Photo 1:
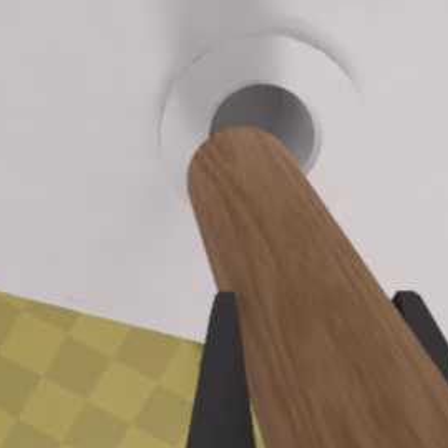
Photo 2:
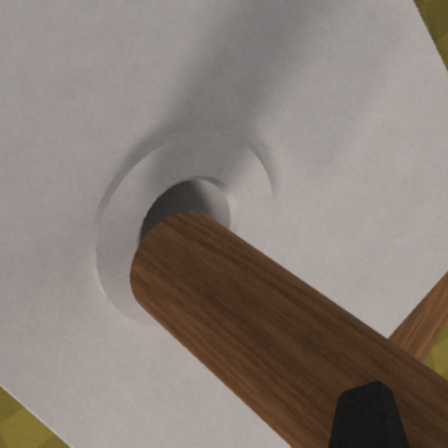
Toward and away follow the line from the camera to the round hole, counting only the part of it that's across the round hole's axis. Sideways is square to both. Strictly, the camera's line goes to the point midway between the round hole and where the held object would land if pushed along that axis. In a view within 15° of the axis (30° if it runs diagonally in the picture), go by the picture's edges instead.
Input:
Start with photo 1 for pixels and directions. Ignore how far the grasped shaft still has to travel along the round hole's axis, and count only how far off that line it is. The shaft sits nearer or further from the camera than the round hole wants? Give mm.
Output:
Further, 1.5 mm.
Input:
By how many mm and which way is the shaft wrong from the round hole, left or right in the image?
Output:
6.0 mm left
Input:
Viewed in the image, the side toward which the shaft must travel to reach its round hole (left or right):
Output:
Right
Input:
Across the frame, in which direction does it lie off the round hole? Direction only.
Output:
left
